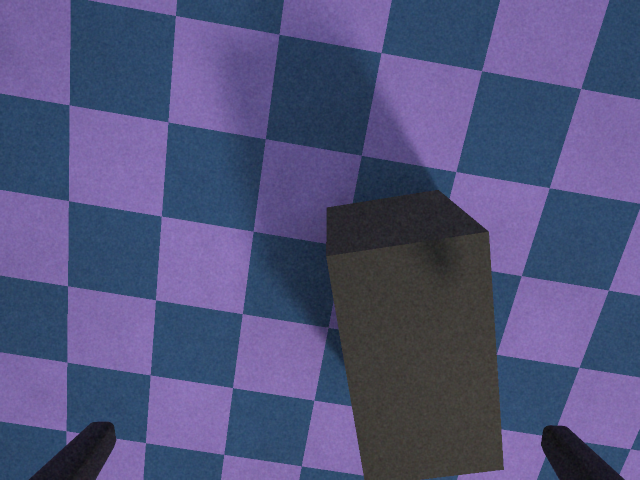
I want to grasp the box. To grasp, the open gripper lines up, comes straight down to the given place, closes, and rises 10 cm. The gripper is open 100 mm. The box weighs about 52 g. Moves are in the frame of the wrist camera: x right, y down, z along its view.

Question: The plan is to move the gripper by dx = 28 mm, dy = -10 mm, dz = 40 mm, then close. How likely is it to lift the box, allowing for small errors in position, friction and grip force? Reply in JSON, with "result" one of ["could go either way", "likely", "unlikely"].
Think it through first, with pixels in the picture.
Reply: Open fingertips: (257, 349) and (570, 351)
Their height above the table: 47 mm
Way in: clear.
The fingers overlap it by 12 mm from their tips.
Width at the pads: 45 mm
Once gripped, the pads press on it about 10° from head-on.
Weight: about 52 g
Center of mass: (405, 323), 1 mm horizontally from the middle of where it's gripped
The pads can hold that.
Answer: {"result": "likely"}
